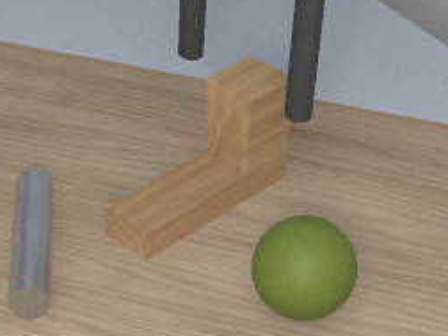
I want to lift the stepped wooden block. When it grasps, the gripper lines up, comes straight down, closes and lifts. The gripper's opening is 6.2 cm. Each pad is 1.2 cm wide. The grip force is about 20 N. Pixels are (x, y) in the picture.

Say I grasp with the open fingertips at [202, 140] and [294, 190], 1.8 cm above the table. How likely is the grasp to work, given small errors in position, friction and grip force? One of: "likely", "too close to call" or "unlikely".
likely
